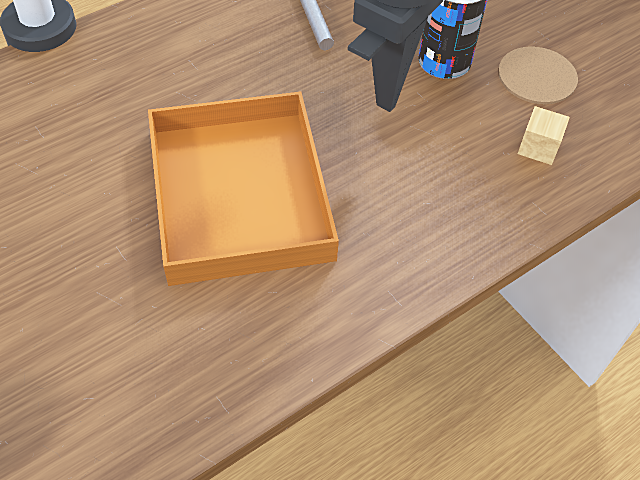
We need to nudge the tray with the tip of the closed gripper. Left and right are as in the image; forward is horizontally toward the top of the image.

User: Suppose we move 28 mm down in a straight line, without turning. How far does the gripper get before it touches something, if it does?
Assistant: All the way
